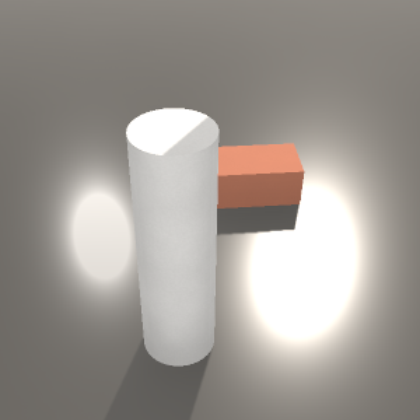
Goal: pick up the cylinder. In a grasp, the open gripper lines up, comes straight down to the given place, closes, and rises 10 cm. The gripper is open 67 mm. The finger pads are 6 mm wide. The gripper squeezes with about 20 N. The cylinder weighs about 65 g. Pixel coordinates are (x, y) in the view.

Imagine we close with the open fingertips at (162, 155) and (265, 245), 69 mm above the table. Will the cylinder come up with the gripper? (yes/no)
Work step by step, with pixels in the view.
Way in: clear.
The fingers overlap it by 33 mm from their tips.
Width at the pads: 27 mm
Once gripped, the pads press on it about 5° from head-on.
Weight: about 65 g
Center of mass: (176, 248), 14 mm horizontally from the middle of where it's gripped
The pads can hold that.
Answer: yes
